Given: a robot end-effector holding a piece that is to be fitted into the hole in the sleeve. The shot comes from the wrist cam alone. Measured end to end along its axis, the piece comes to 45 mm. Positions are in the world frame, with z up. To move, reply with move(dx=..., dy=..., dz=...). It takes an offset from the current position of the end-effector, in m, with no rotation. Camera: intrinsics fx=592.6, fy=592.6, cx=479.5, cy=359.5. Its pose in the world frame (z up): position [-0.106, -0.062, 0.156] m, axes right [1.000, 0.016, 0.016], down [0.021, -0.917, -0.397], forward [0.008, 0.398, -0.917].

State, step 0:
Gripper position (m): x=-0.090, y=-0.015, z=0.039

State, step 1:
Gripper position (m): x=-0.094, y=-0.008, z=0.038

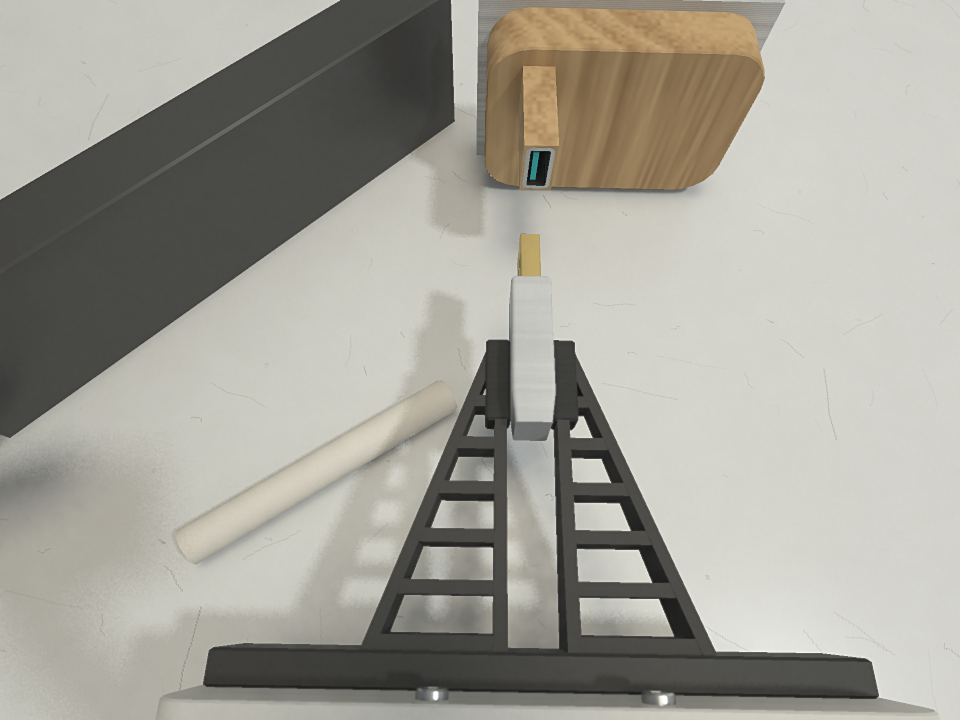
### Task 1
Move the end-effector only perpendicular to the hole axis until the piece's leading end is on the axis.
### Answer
move(dx=0.003, dy=0.000, dz=0.001)
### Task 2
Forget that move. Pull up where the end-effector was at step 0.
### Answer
x=-0.090, y=-0.015, z=0.039
